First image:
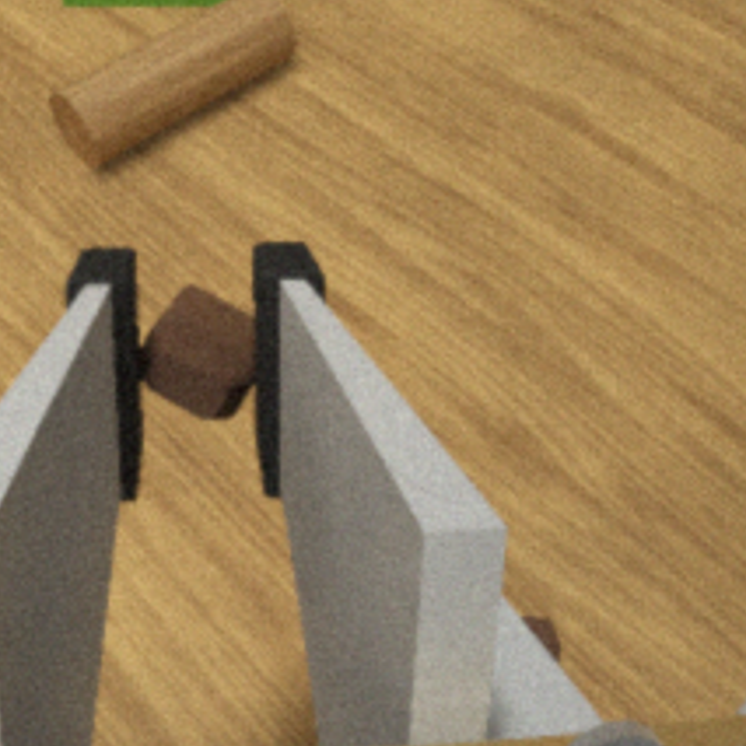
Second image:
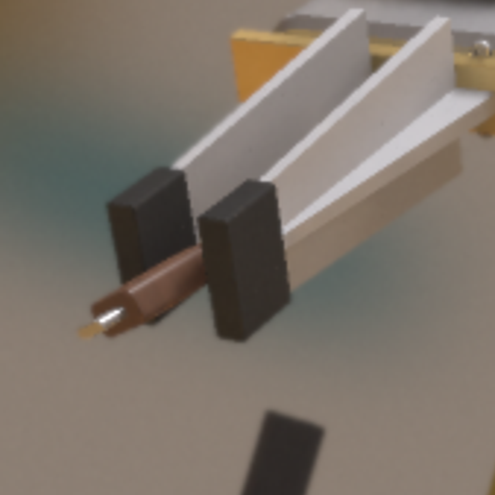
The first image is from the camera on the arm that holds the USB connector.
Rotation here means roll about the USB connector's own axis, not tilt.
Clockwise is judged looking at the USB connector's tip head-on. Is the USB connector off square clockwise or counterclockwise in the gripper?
counterclockwise

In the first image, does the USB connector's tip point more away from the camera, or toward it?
away

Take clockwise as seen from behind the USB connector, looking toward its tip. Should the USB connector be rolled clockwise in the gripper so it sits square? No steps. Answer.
no

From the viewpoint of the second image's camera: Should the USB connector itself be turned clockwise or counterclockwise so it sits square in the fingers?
clockwise

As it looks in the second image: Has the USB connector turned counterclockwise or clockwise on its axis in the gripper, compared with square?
counterclockwise
